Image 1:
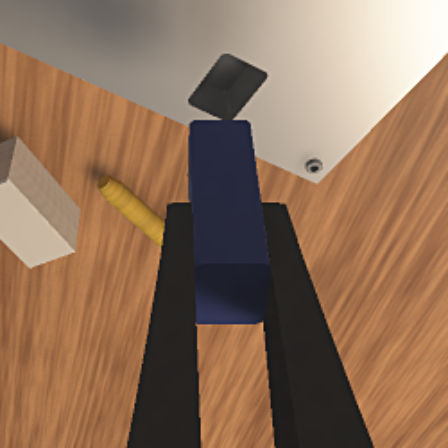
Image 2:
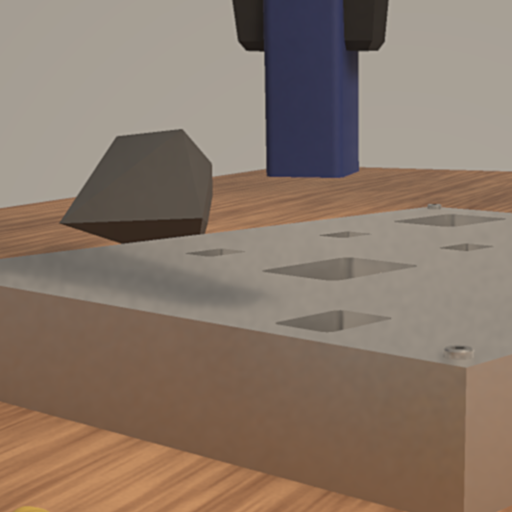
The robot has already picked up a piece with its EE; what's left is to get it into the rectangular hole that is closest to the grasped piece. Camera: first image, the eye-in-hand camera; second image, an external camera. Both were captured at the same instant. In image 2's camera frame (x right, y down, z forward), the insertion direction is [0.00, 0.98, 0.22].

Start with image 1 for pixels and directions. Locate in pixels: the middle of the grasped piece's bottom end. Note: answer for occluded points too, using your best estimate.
(218, 151)
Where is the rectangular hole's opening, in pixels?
(227, 88)
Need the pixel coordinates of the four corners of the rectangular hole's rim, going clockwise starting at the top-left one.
(224, 51), (270, 74), (230, 123), (185, 103)
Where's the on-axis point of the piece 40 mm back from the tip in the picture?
(230, 291)
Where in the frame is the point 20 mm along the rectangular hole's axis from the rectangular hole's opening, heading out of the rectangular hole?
(232, 139)
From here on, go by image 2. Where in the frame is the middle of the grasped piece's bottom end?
(314, 173)
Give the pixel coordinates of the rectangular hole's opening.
(333, 320)
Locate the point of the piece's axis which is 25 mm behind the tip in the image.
(312, 30)
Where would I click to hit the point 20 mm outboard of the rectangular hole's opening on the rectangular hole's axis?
(333, 211)
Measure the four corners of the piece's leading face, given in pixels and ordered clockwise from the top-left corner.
(264, 176), (288, 169), (360, 170), (341, 178)
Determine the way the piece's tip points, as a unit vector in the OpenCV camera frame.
[0.00, 0.98, 0.22]
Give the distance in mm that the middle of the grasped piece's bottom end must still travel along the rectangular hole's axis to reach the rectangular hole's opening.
26.4 mm
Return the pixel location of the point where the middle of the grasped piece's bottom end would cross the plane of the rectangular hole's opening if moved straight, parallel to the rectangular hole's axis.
(315, 317)
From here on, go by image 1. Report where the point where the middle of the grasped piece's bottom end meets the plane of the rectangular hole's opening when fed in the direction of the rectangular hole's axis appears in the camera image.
(212, 82)
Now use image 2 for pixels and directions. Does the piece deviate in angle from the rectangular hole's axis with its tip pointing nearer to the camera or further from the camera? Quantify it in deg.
0°
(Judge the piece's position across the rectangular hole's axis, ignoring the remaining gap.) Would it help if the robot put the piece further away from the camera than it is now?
No
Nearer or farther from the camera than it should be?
farther
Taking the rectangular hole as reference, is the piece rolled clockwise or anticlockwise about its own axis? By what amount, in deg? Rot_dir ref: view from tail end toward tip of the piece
anticlockwise, 30°
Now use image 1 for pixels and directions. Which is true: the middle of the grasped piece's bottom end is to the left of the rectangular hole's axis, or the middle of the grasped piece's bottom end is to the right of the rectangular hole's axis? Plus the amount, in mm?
left, 3.6 mm
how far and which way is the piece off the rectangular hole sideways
3.6 mm left
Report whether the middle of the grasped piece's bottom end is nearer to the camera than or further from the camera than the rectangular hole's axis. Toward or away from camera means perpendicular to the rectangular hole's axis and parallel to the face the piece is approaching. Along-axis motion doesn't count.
nearer
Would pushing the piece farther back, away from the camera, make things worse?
No
